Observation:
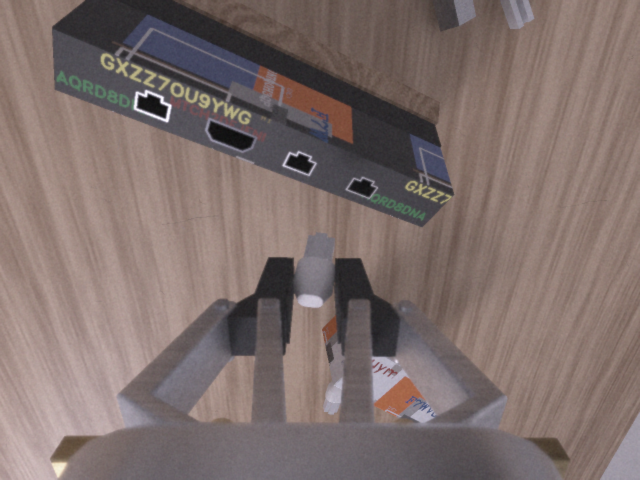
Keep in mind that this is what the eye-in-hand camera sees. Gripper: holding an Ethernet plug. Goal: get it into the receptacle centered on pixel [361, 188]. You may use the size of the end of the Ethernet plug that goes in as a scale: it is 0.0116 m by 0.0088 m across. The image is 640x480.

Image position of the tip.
[321, 241]
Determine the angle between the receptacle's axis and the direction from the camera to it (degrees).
41
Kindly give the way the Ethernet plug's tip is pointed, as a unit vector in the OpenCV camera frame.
[0.14, -0.71, 0.69]
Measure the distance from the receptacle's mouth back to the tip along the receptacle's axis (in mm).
29.8
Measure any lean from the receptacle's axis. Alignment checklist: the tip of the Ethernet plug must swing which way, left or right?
left
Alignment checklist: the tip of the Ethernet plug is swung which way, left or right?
right
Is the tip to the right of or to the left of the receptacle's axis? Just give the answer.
Left
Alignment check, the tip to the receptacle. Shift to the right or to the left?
Right
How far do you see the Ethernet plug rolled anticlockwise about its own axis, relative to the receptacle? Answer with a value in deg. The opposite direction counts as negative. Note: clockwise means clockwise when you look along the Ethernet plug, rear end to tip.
24
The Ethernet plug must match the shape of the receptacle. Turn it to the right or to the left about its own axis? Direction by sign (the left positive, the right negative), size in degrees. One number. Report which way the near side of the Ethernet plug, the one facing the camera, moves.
-24
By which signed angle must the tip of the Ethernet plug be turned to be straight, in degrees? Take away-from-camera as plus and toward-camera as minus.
-3°
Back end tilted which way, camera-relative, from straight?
Toward the camera.
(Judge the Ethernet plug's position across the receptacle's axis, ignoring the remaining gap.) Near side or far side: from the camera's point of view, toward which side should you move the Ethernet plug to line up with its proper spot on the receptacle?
Near side
